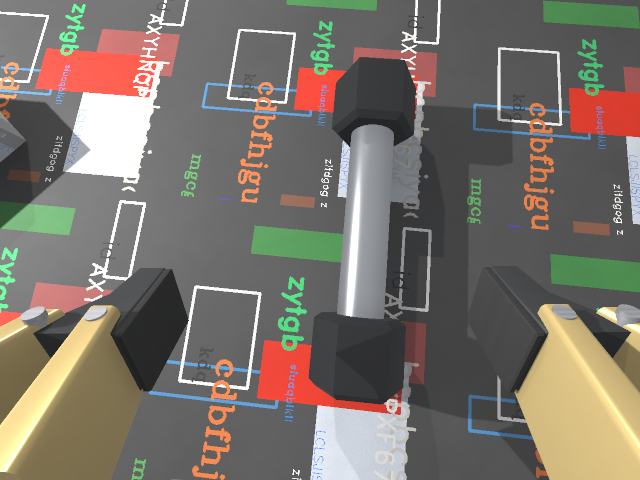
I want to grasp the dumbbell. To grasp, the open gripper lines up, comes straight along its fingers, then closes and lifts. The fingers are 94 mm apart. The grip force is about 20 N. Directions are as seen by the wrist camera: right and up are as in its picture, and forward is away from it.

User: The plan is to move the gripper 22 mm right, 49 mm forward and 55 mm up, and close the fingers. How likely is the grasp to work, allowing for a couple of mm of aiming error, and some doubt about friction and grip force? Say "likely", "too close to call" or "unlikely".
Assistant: unlikely

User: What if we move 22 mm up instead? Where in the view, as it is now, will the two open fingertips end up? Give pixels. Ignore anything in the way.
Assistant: [181, 226] and [473, 224]

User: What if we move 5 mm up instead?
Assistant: [181, 280] and [473, 278]
